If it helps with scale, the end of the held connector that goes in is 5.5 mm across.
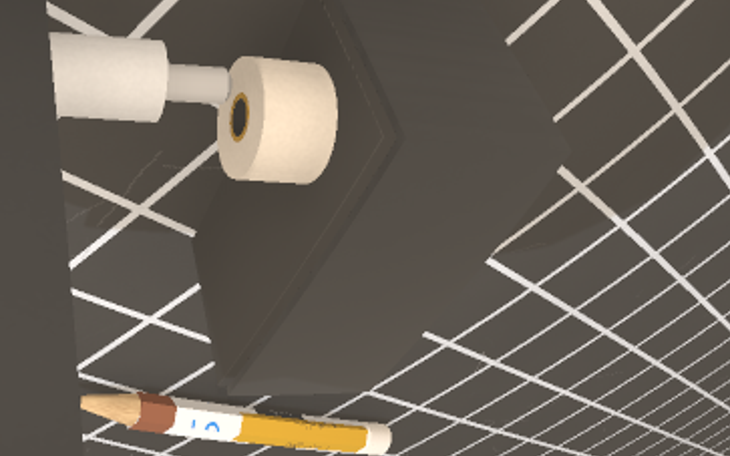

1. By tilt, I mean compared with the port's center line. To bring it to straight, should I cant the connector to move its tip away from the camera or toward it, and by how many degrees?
Tip away from the camera, 4°

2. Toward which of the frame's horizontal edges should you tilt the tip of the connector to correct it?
Toward the bottom edge

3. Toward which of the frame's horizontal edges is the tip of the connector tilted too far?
Toward the top edge

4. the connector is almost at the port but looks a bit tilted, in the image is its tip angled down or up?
its tip is angled up.

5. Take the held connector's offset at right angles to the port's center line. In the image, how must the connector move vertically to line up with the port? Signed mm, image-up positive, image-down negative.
-4.5 mm
